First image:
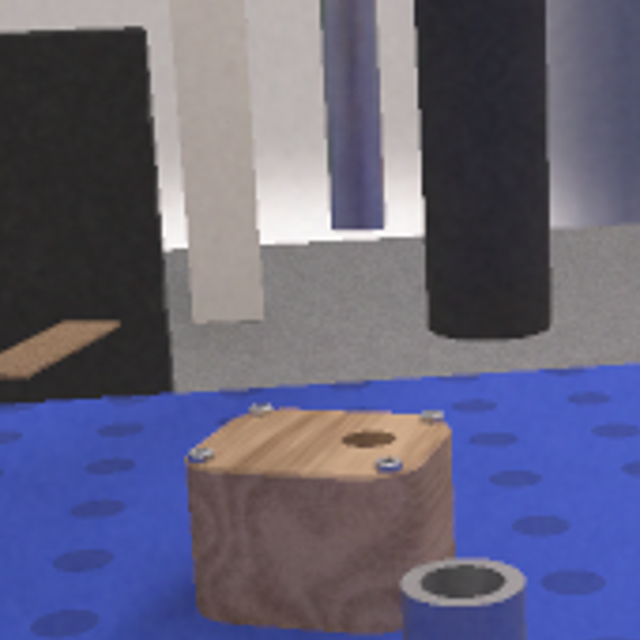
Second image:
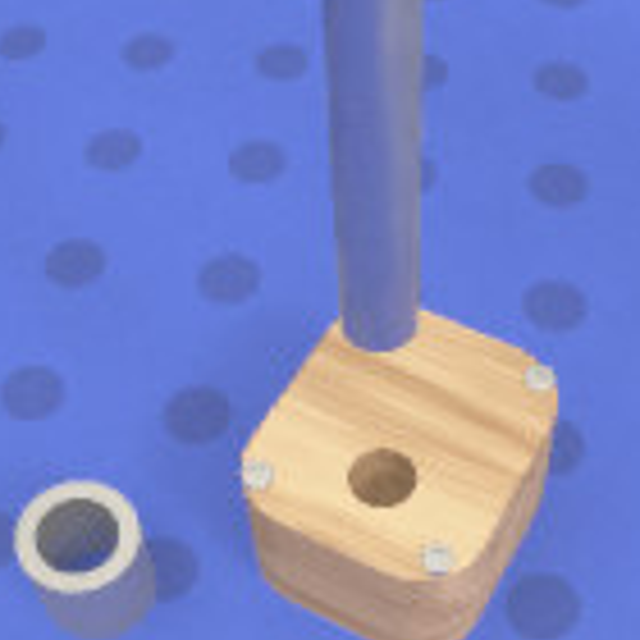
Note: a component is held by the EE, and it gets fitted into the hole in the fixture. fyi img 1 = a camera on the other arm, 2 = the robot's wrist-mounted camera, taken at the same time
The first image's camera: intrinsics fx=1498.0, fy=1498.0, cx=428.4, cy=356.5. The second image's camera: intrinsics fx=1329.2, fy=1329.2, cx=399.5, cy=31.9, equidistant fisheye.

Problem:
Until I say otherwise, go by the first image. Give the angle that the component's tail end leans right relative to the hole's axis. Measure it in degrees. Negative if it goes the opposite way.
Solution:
0
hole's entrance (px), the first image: (368, 439)
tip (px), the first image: (358, 227)
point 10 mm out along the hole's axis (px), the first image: (366, 393)
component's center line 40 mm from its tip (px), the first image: (349, 26)
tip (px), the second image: (379, 320)
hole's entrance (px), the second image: (382, 478)
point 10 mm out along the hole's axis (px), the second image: (381, 447)
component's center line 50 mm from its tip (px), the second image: (373, 56)
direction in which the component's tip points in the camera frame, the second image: [0.00, 0.75, 0.66]
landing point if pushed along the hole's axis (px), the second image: (382, 478)
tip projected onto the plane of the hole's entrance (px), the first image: (368, 439)
